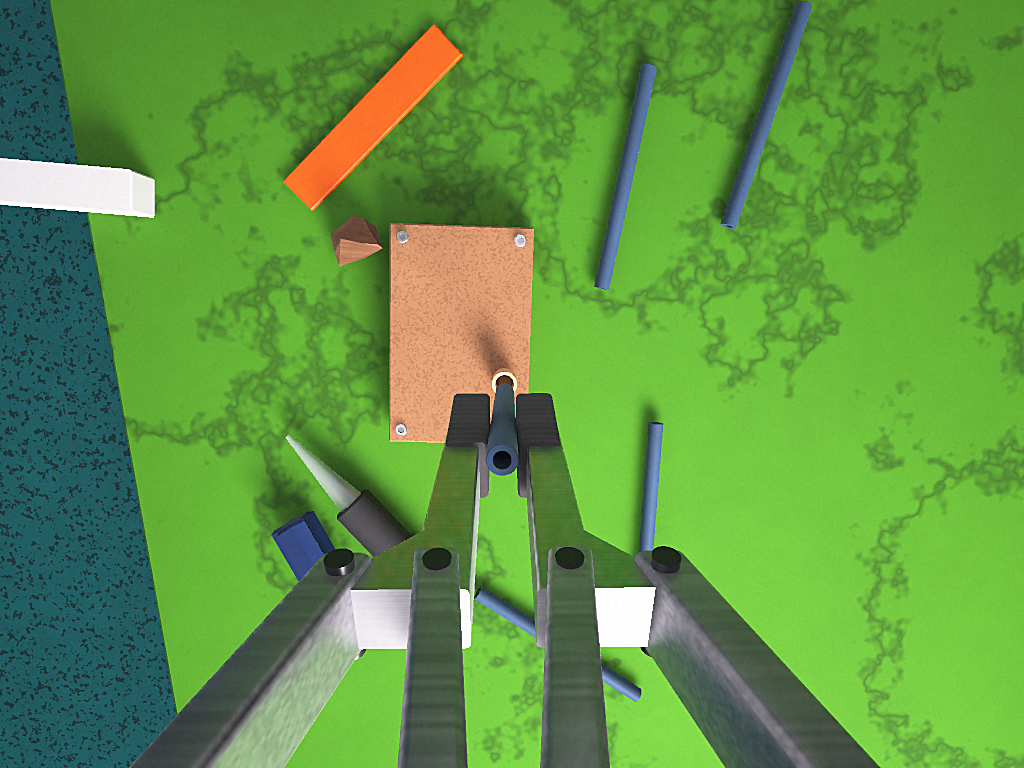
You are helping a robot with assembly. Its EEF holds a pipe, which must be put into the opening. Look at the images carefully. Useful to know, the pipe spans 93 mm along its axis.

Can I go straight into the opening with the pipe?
Yes. It's lined up and straight, so push it straight in.
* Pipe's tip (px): (504, 392)
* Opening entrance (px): (504, 384)
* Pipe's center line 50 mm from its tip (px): (503, 418)
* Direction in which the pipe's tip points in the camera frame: [-0.01, -0.13, 0.99]
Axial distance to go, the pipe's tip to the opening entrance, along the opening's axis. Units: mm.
Can't tell exactly when looking along the axis: probably 14 to 38 mm. A side view would settle it.
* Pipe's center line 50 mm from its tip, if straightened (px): (505, 418)
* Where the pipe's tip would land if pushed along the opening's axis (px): (504, 383)
